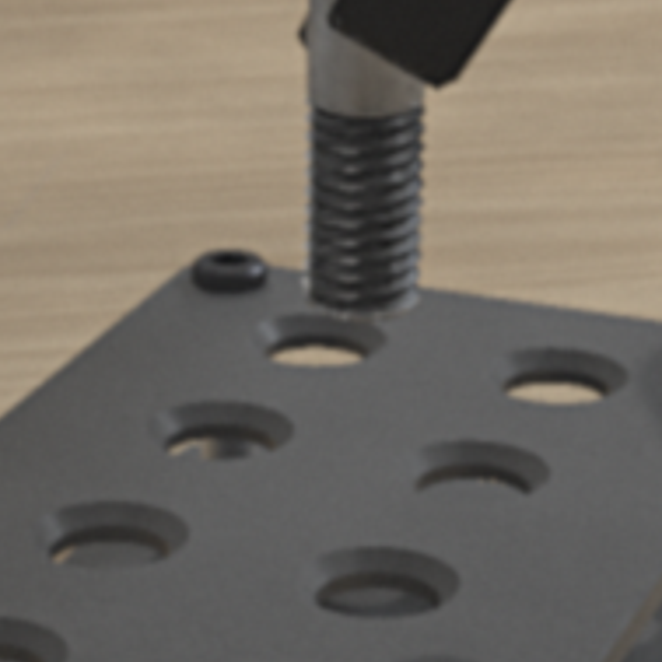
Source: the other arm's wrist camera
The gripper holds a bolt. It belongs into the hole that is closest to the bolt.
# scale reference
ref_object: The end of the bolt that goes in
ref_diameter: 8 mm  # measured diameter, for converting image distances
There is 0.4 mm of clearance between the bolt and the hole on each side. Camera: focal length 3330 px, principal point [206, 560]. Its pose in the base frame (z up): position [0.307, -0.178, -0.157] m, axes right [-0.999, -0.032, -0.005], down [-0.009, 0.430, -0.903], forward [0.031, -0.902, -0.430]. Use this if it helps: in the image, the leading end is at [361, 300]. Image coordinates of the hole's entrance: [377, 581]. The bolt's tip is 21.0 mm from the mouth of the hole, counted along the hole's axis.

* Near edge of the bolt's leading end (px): [361, 323]
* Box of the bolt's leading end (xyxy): [304, 277, 418, 323]
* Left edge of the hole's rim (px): [314, 580]
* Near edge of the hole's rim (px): [377, 609]
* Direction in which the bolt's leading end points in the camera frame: [0.00, 0.88, 0.47]
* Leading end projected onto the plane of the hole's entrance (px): [357, 582]
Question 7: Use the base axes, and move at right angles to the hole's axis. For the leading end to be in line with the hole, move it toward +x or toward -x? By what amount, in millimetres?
1 mm -x
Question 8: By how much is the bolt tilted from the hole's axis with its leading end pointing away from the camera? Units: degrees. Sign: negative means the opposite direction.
+2
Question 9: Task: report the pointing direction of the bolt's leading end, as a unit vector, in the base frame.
[0.00, -0.04, -1.00]
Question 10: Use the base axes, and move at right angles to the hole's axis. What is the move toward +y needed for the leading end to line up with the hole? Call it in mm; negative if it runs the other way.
0
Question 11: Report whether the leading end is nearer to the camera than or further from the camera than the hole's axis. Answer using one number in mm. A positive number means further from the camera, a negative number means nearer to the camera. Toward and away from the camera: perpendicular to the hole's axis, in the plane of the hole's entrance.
0
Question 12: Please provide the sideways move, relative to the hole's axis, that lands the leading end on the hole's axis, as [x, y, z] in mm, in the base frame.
[-1.4, -0.2, 0.0]
